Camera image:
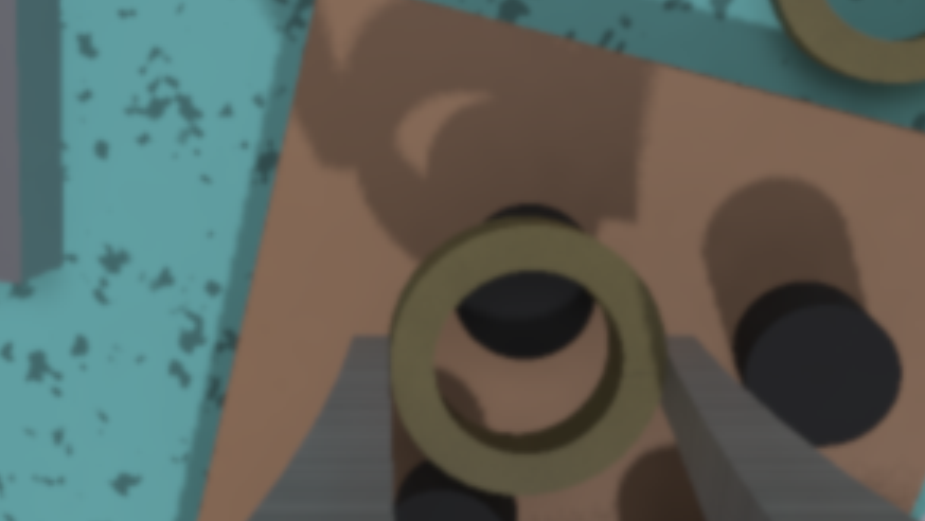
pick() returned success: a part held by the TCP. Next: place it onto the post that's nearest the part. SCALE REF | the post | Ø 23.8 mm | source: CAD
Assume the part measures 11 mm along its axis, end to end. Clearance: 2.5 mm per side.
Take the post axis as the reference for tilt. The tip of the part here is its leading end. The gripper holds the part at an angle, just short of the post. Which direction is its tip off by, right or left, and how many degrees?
Left, 12 degrees

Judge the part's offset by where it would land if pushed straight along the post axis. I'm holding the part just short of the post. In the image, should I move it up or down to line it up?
up
